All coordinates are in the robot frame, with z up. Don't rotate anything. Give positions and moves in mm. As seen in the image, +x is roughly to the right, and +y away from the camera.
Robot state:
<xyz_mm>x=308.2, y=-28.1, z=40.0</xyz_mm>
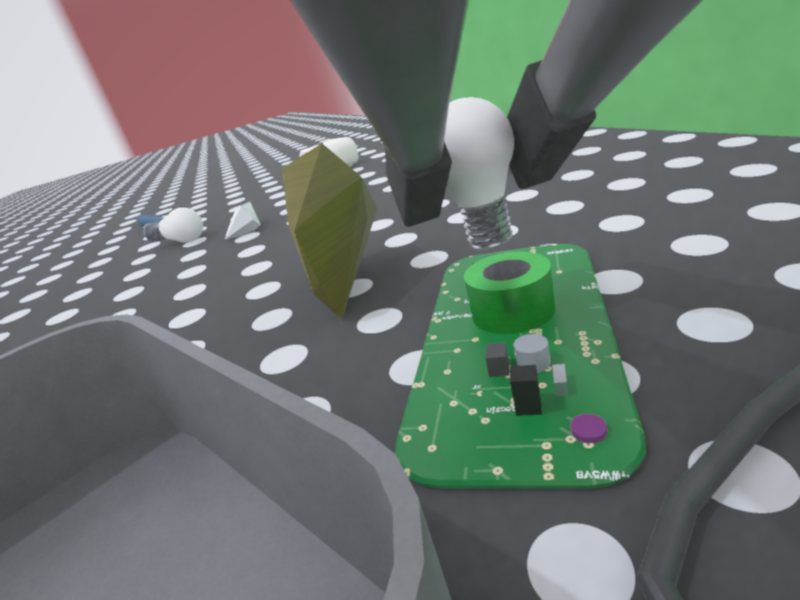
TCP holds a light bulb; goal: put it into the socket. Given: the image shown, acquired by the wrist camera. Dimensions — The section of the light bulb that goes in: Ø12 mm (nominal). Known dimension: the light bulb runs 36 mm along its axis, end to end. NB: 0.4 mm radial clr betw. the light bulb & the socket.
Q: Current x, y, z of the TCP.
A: x=308.2, y=-28.1, z=40.0
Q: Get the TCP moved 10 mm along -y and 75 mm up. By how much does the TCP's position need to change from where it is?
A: x=0.0, y=-10.0, z=75.0
